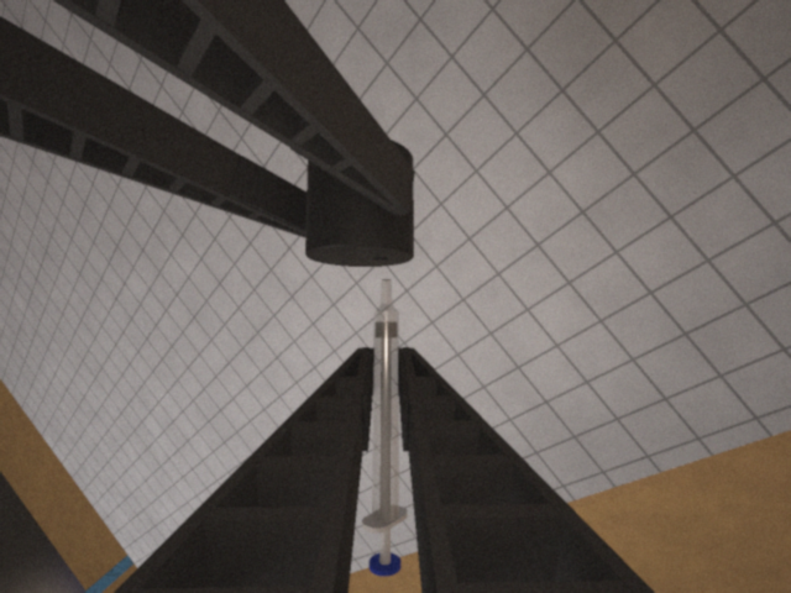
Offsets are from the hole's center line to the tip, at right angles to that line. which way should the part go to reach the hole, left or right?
left
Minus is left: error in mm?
2 mm
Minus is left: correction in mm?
-2 mm
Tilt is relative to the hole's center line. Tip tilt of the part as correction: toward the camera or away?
As correction, the tip should be tilted 3° toward the camera.
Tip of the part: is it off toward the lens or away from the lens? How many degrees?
Away from the lens, 3°
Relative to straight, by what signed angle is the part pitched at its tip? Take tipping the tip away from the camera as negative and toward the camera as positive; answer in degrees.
-3°
